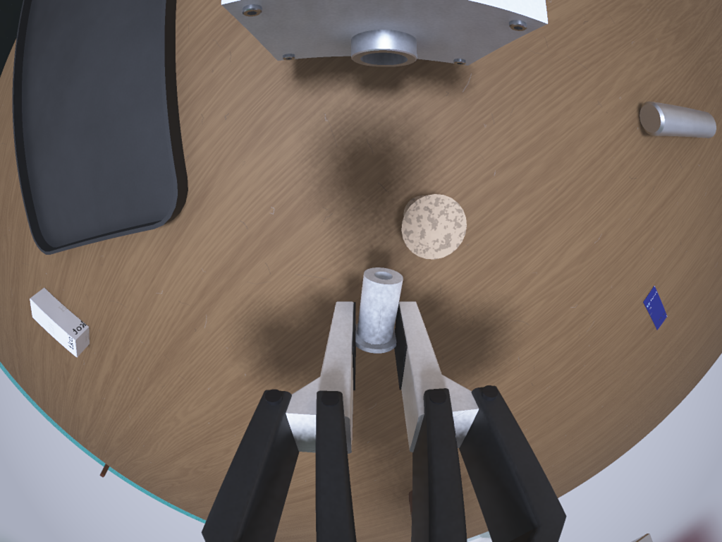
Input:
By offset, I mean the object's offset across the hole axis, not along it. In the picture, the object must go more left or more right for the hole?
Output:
More left

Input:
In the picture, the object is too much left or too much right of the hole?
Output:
Too much right

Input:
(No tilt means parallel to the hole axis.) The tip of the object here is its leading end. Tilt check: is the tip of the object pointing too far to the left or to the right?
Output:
right

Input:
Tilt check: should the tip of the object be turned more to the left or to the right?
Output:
left
